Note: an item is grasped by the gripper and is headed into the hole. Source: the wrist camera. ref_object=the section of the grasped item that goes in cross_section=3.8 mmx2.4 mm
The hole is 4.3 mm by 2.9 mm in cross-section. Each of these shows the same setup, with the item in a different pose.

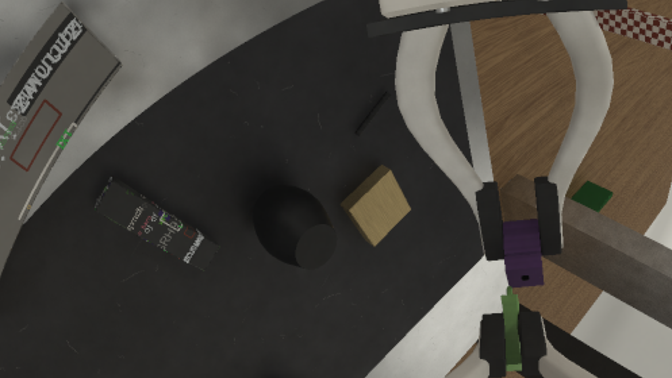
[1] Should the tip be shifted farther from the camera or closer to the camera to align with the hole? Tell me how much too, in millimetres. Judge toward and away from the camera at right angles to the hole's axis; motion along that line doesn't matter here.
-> Closer, 2.2 mm
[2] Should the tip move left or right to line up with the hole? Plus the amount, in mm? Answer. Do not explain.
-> Right, 6.8 mm
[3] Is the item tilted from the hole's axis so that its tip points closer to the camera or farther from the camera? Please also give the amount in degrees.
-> Closer, 2 deg
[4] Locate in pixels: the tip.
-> (509, 287)
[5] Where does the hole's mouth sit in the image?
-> (525, 277)

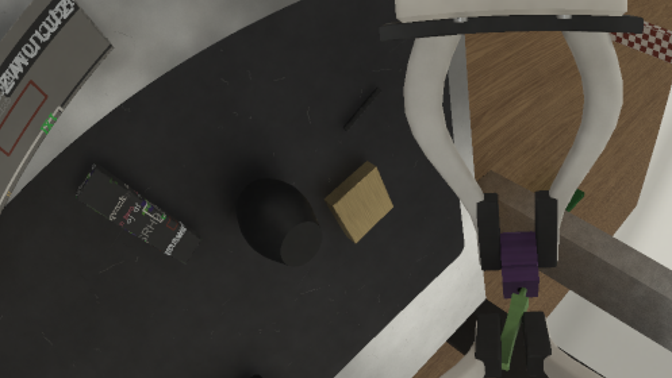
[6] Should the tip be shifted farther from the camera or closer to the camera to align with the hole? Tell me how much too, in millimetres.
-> Farther, 1.9 mm
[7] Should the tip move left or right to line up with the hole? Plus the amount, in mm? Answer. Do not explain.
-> Left, 1.4 mm
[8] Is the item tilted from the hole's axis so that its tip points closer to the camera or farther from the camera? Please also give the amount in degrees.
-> 0 deg
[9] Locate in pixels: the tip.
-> (524, 288)
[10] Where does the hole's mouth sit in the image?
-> (520, 289)

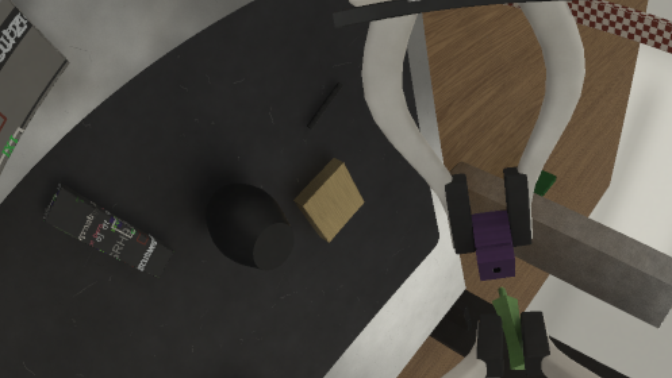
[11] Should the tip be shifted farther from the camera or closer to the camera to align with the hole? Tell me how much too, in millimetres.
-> Closer, 4.5 mm
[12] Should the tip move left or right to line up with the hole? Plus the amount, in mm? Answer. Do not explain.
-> Left, 0.6 mm
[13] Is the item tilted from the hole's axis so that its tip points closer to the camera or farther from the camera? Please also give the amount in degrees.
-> Closer, 3 deg
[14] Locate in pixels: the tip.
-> (501, 288)
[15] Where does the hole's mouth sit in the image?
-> (497, 270)

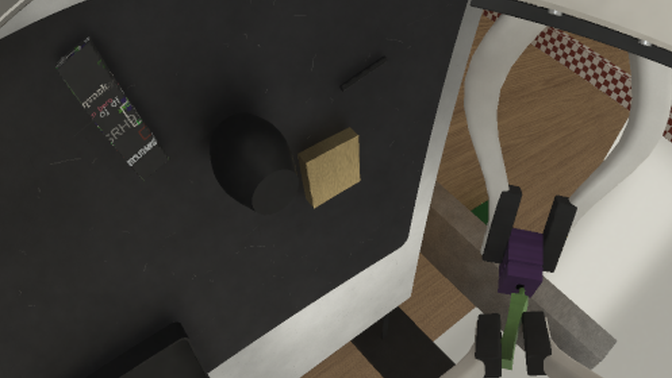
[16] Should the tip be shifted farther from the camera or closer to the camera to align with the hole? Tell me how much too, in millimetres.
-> Closer, 0.4 mm
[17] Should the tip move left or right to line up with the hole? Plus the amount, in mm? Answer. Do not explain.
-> Left, 1.2 mm
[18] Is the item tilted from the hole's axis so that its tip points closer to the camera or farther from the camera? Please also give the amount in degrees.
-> Farther, 3 deg
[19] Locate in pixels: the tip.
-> (522, 289)
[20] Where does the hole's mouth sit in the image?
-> (519, 287)

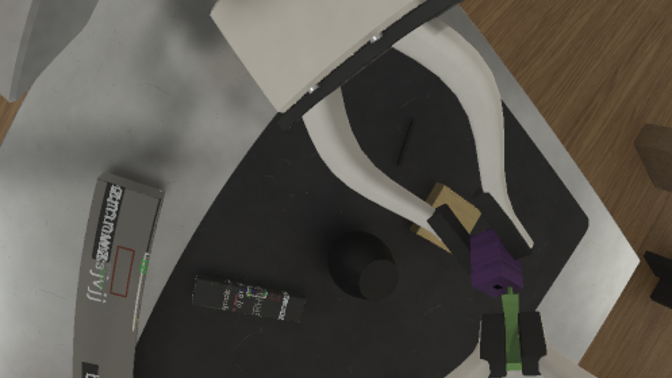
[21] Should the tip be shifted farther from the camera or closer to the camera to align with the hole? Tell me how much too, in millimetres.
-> Farther, 0.6 mm
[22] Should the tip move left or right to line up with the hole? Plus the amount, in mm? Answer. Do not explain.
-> Left, 4.9 mm
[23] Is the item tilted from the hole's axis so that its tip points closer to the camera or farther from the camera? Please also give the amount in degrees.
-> Farther, 3 deg
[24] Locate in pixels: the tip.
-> (509, 288)
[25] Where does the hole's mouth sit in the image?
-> (497, 287)

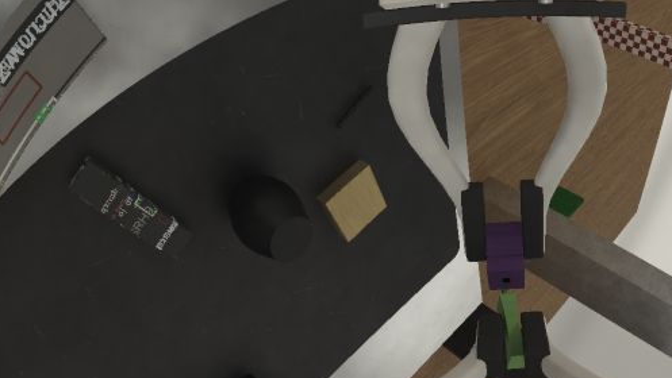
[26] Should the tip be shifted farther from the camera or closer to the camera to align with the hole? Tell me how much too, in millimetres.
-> Closer, 5.8 mm
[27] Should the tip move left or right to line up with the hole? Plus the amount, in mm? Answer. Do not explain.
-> Right, 1.1 mm
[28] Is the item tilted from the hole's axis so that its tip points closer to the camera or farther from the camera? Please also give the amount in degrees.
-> Farther, 10 deg
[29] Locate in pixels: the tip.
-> (504, 290)
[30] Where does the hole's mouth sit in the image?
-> (506, 280)
